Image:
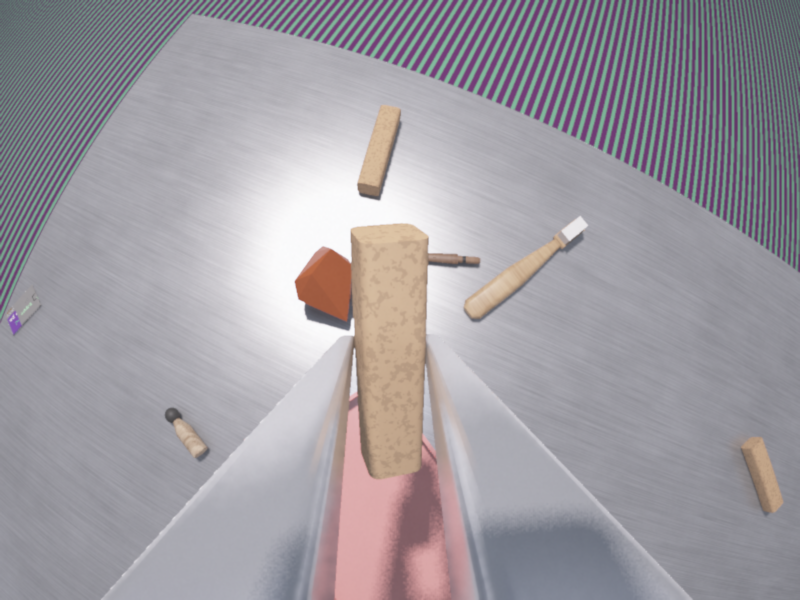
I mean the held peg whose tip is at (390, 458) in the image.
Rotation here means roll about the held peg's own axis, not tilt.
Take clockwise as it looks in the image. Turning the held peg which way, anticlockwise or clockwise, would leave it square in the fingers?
clockwise
